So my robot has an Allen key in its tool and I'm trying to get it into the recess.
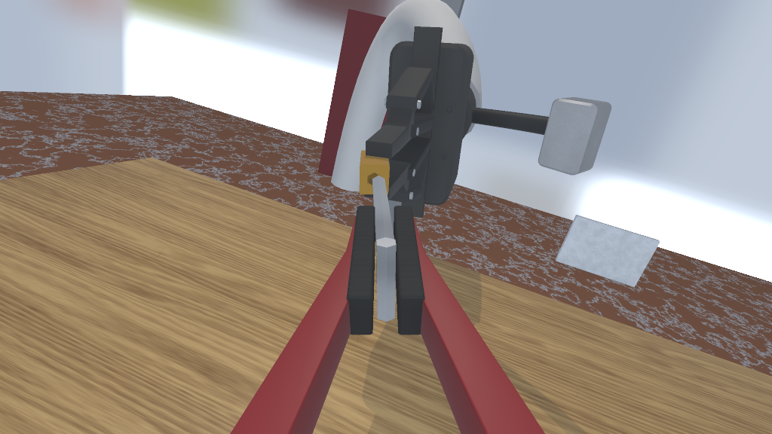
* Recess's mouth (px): [374, 179]
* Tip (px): [378, 181]
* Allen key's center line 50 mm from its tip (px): [383, 230]
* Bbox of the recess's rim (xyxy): [368, 173, 380, 186]
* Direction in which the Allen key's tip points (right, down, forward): [-0.04, -0.40, 0.91]
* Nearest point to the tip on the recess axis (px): [374, 185]
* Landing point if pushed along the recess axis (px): [378, 176]
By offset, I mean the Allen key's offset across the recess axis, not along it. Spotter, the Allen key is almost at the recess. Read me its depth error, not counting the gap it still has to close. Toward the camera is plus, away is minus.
+1.6 mm
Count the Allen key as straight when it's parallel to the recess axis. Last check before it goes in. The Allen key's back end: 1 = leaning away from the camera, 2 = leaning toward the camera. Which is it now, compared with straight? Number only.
2
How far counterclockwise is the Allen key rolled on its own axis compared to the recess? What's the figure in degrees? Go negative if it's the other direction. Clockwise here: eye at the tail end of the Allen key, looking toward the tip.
2.5
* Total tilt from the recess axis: 2.4 deg
